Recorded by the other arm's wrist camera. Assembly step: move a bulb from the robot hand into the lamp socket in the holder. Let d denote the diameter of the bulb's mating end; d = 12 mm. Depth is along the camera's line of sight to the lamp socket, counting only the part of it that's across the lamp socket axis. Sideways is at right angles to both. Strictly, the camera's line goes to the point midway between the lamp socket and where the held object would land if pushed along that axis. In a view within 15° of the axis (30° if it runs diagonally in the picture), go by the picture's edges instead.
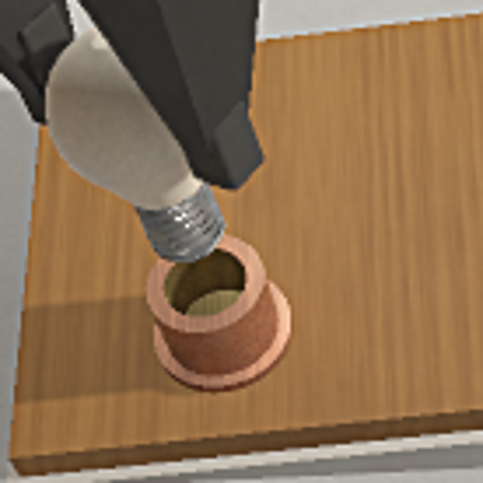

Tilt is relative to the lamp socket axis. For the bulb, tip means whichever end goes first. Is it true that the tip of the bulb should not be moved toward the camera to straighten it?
Yes

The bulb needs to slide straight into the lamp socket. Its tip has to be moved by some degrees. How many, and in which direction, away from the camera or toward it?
9.1 degrees, away from the camera.

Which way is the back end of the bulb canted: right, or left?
It's canted left.
